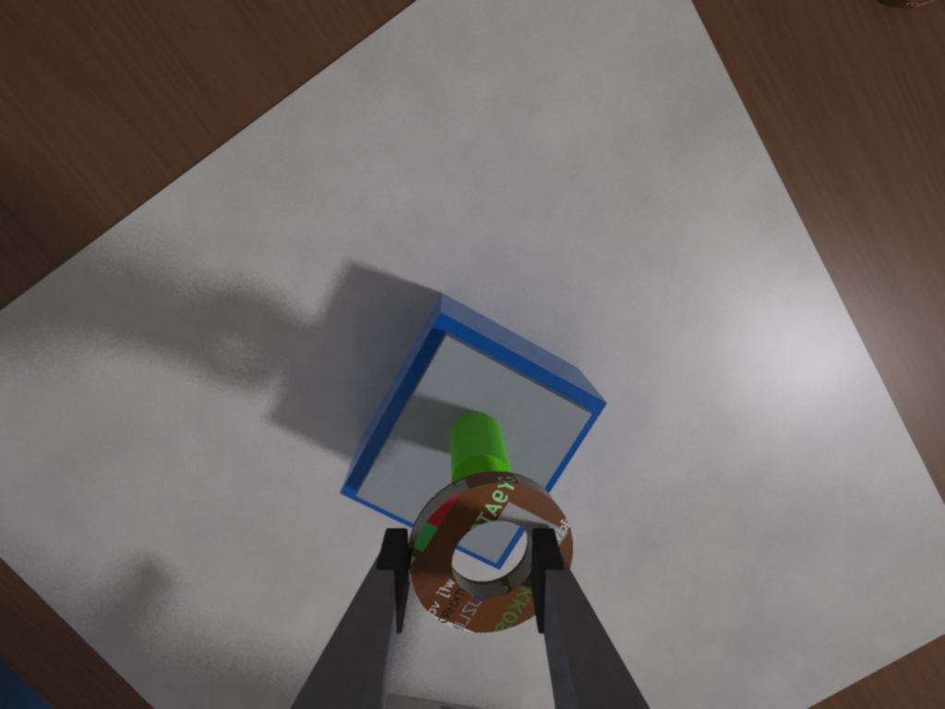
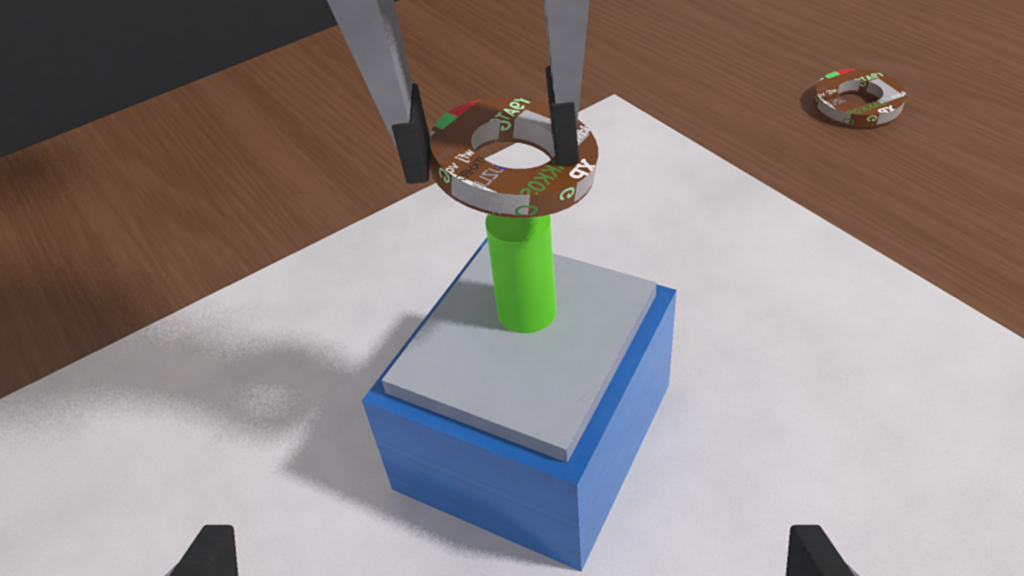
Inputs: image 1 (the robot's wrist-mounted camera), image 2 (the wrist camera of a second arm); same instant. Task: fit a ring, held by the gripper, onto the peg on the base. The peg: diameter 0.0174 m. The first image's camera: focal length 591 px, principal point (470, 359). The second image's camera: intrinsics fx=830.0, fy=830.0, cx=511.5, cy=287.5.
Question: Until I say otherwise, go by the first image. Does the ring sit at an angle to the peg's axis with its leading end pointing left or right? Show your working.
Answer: Leading end at (487, 544)
10 mm back along its center line: (497, 567)
If it were straight, that would be at (490, 568)
The difference has a component of 7.0 px right
At about 4.31 px/mm, that's 7.0 / 4.31 = 1.6 mm
Its back end leans asin(1.6 / 10) = 9° that way, so its leading end points left
=> Left

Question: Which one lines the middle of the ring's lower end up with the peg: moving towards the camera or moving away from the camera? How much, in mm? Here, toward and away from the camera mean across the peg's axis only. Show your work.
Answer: The first image: leading end at (487, 544), peg at (482, 483)
The second image: leading end at (512, 166), peg at (517, 220)
Let g be the gap along the axis, d the offset away from the first image's camera, and s the offset to the right in the first image
s ≈ -0.6 mm
In the first image it looks 15.0 mm out along the axis: 0.44 g + 0.9 d = 15.0
In the second image it looks 13.0 mm out along the axis: 0.76 g - 0.64 d + 0.06 s = 13.0
Solving: g = 22.1 mm, d = 5.9 mm
=> 5.9 mm towards
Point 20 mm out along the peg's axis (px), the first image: (486, 519)
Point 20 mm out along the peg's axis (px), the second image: (511, 158)
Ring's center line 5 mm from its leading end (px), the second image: (514, 148)
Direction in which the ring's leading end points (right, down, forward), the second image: [-0.08, 0.72, 0.69]
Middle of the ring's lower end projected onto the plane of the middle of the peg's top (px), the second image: (519, 234)
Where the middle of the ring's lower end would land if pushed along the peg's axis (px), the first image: (482, 502)
